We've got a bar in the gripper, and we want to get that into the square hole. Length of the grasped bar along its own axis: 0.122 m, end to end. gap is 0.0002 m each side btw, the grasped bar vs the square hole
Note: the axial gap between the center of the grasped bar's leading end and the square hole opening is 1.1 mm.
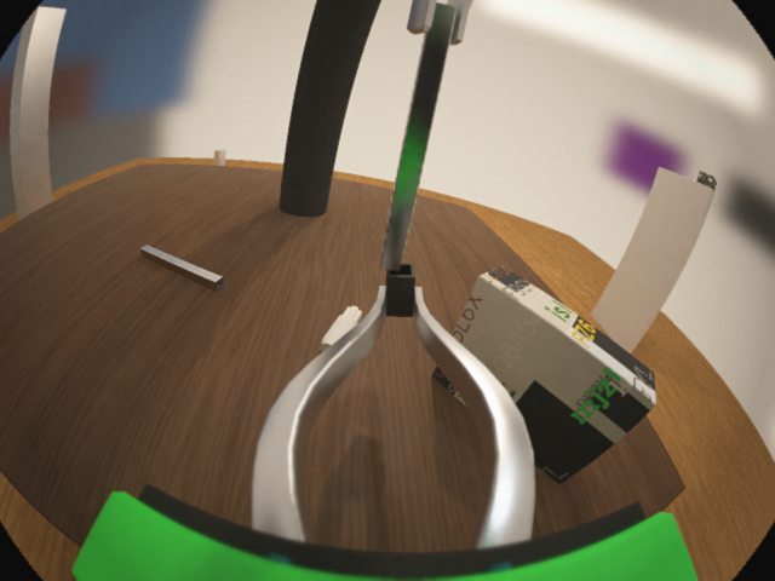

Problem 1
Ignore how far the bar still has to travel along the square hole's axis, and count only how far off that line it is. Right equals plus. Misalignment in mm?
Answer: -5 mm

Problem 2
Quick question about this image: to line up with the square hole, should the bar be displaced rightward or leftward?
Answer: It should be displaced rightward.

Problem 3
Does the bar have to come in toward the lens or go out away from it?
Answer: in

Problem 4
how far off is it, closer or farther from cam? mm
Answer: farther, 3 mm

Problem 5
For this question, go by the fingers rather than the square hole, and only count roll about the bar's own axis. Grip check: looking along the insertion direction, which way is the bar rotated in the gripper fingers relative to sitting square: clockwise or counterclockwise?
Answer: Clockwise

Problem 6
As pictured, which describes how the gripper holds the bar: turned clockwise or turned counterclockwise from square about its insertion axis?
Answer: It's held turned clockwise from square.

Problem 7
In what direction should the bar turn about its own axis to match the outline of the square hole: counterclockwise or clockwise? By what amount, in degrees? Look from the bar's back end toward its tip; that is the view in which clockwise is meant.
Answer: Hard to tell from this view: somewhere between 8° clockwise and 21° counterclockwise. A closer look or another angle would help.

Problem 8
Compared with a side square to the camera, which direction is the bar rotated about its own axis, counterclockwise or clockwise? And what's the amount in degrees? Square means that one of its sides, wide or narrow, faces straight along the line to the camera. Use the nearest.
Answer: Can't tell exactly from this view: probably between 14° clockwise and 15° counterclockwise. A closer look or another angle would help.

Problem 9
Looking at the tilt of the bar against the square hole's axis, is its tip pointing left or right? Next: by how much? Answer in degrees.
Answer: 10° left

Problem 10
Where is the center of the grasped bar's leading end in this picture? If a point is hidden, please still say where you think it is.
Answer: (390, 265)

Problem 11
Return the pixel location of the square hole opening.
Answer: (400, 269)

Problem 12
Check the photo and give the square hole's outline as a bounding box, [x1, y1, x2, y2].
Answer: [389, 264, 411, 275]

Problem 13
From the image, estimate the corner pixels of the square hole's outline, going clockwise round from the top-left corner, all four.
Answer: (390, 264), (411, 264), (411, 275), (389, 274)

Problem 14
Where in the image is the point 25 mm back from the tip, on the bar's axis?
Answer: (399, 217)

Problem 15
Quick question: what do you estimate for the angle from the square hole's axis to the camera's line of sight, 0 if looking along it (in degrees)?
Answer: 60

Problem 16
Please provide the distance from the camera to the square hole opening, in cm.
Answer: 13.6 cm

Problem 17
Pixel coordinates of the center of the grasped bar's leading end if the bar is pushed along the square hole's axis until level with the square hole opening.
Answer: (390, 267)

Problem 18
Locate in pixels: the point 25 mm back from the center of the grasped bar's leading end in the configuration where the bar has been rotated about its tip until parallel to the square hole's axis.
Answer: (390, 216)

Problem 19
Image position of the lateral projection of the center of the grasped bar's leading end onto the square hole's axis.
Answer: (400, 267)
